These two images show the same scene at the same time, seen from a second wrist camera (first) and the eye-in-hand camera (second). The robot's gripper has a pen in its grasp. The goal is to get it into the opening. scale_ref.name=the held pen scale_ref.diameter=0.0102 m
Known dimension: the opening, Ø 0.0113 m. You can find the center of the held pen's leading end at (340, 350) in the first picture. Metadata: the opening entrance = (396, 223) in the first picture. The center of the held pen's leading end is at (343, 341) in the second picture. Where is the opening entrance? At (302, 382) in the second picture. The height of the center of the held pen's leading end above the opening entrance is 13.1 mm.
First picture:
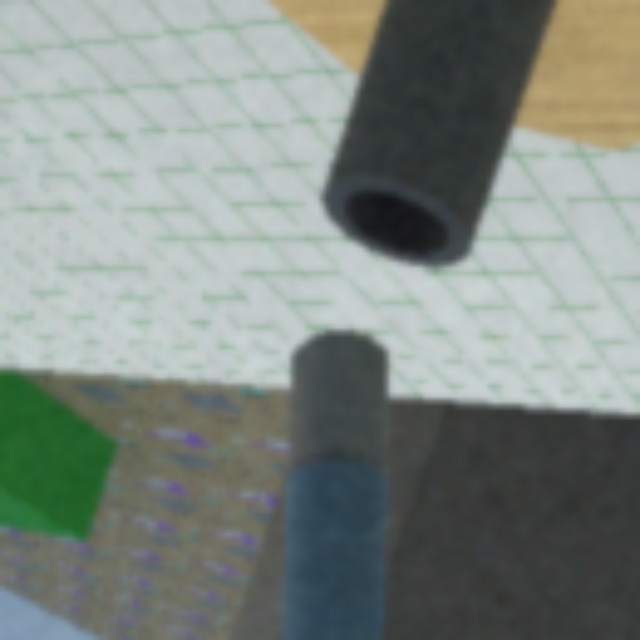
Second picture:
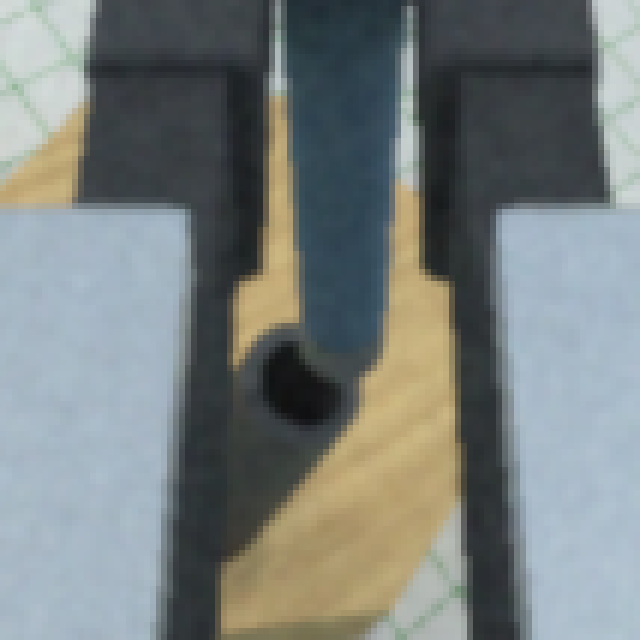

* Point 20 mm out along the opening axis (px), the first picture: (328, 422)
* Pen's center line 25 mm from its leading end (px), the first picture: (333, 596)
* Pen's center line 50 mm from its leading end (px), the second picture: (343, 189)
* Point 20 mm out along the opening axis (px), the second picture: (350, 316)
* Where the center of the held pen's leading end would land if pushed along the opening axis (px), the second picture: (311, 383)
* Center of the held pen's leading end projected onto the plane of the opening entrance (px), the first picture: (384, 219)
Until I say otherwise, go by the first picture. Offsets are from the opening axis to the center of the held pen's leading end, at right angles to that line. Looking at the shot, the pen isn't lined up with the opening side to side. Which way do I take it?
Right
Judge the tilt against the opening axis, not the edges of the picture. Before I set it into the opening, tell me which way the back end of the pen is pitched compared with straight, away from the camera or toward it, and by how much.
Toward the camera by 8°
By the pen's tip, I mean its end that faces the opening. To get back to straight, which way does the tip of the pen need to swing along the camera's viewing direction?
Toward the camera
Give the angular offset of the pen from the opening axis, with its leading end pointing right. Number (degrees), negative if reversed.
-17
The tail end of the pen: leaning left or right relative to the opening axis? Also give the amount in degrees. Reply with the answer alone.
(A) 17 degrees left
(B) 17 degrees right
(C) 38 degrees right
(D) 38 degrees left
B
